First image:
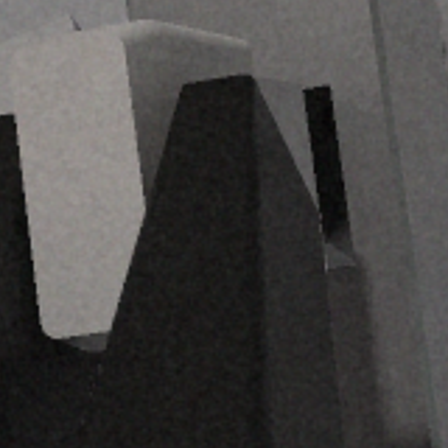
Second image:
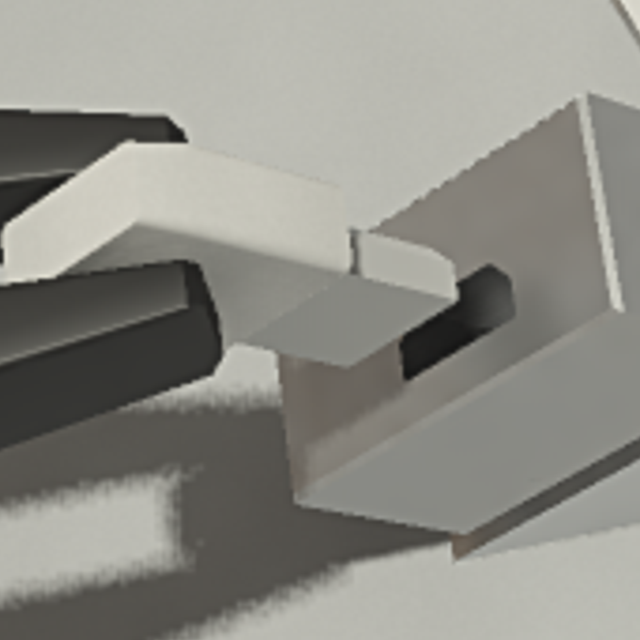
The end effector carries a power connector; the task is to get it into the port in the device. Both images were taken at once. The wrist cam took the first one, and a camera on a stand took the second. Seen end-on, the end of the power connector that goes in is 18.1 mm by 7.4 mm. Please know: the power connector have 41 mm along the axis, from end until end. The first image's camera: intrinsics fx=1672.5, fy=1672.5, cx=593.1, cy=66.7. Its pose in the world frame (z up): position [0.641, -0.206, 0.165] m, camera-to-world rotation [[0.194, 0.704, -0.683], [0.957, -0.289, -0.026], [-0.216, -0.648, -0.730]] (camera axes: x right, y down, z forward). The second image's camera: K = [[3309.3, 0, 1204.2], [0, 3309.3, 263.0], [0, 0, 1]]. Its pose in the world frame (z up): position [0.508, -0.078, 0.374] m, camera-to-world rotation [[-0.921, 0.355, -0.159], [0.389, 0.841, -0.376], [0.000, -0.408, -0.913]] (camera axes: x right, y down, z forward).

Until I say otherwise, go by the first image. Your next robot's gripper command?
It's lined up and straight, so push it straight in.

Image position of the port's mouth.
[306, 180]

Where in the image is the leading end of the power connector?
[278, 182]

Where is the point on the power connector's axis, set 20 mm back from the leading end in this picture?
[198, 183]

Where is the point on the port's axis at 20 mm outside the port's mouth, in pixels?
[233, 181]

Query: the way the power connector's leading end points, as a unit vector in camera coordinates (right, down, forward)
[0.16, 0.06, 0.99]

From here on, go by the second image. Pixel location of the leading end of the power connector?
[399, 304]

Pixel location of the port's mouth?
[455, 318]

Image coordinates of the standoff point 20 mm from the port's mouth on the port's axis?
[308, 282]

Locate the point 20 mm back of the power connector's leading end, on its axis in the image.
[248, 267]

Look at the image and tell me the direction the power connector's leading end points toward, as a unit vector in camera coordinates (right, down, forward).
[0.59, 0.20, 0.78]

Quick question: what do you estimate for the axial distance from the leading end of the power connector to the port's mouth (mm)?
7.6

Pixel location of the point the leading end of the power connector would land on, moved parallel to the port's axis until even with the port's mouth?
[454, 317]

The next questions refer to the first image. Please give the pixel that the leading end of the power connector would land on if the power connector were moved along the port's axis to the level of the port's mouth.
[304, 181]
